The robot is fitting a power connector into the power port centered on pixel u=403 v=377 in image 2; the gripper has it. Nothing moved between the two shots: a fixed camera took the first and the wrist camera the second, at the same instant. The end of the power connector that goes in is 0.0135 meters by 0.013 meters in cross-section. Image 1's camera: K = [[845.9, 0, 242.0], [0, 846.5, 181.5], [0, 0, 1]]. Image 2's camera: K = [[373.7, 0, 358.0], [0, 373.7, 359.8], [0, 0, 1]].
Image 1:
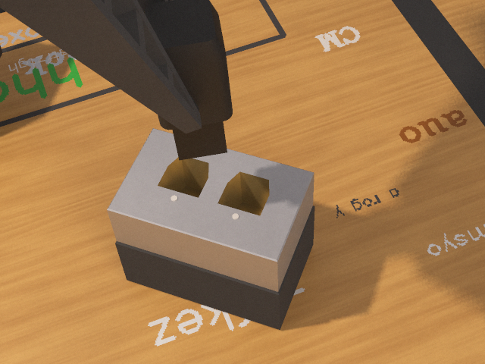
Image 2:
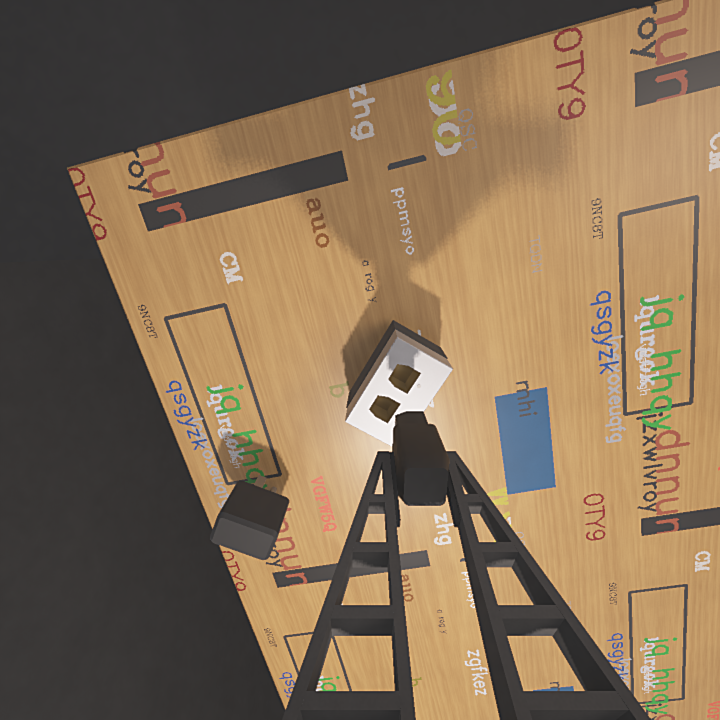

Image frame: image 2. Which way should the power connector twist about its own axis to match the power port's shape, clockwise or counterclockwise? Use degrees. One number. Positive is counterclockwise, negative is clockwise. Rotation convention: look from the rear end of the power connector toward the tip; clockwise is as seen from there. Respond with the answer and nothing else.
-29.5
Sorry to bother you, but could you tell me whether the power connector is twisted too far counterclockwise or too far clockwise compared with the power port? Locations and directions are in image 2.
Counterclockwise
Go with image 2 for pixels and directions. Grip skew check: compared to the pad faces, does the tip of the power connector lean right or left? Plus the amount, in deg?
0.0 degrees
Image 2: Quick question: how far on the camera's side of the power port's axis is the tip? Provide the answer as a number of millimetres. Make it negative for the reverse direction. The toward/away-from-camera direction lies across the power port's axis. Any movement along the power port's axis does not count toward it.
-11.7
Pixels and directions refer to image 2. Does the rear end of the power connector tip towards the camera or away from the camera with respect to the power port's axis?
Away
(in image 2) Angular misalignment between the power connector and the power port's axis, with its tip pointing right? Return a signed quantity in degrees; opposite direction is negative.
-2.0
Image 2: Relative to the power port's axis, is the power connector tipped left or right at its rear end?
Right
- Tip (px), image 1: (200, 138)
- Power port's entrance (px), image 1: (246, 192)
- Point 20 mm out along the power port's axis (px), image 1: (243, 152)
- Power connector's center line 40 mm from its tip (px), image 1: (182, 39)
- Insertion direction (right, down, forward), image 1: [0.05, 0.59, 0.81]
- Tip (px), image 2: (408, 423)
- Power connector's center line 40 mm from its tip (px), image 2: (422, 476)
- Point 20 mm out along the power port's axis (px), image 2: (406, 391)
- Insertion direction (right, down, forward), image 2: [0.04, -0.29, 0.96]
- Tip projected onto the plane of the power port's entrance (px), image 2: (403, 398)
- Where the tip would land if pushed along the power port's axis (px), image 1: (208, 199)
